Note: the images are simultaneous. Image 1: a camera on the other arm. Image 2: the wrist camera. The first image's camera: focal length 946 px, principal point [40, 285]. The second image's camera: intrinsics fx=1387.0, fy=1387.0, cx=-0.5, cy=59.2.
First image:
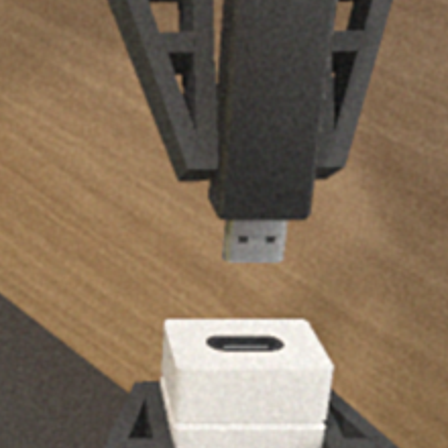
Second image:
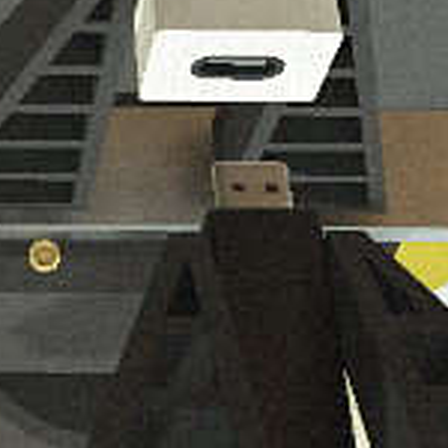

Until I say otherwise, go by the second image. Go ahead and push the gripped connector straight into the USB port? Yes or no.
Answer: Yes. It's lined up and straight, so push it straight in.
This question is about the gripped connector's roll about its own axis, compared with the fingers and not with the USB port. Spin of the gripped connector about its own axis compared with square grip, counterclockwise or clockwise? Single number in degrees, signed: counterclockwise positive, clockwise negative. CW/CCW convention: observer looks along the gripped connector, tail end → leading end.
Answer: -2
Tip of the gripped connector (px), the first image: [252, 259]
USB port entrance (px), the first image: [244, 343]
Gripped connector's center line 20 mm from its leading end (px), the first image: [267, 113]
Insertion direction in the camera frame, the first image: [0.00, 0.91, 0.40]
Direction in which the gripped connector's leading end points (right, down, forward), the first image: [0.00, 0.91, 0.40]
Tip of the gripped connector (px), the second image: [249, 165]
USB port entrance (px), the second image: [237, 67]
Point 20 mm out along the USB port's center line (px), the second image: [257, 226]
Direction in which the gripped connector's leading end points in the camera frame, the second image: [-0.02, -0.85, 0.53]
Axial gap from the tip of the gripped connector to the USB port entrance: 12.7 mm
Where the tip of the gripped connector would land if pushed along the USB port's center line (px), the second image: [237, 67]
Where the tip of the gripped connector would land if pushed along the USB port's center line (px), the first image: [244, 343]
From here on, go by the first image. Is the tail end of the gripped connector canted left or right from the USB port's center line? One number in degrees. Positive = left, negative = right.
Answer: 0
